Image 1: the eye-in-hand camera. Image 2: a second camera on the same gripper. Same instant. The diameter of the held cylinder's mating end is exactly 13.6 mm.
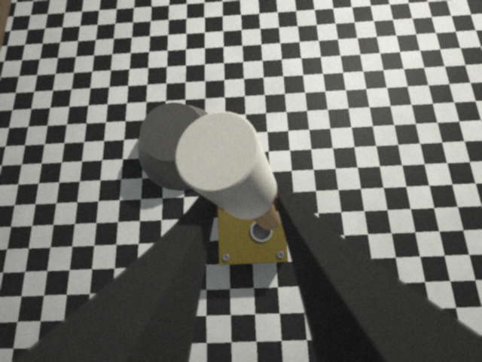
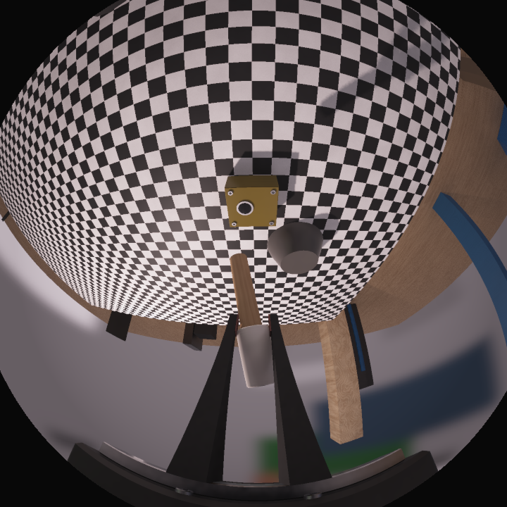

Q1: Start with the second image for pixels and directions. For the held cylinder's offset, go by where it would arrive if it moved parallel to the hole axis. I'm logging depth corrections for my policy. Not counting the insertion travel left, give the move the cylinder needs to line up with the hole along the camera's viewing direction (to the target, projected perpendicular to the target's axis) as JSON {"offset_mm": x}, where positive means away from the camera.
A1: {"offset_mm": -2}

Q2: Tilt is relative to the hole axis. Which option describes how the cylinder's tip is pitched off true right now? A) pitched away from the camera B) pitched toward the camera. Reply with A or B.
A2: B

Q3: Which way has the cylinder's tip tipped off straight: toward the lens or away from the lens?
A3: Toward the lens, by 2°.

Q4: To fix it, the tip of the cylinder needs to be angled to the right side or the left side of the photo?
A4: It needs to be angled to the right side.

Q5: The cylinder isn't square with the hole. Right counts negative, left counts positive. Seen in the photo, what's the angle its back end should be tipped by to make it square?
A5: 11°
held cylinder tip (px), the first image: (269, 217)
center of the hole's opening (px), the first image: (261, 230)
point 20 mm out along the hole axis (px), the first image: (262, 228)
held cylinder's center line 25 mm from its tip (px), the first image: (262, 208)
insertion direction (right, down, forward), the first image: [0.05, 0.25, 0.97]
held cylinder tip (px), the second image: (238, 258)
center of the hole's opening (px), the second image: (244, 208)
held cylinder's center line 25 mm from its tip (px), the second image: (243, 286)
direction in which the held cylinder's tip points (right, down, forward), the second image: [-0.21, -0.77, 0.61]
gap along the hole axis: 64 mm
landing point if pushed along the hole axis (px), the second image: (242, 210)
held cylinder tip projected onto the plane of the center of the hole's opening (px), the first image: (265, 227)
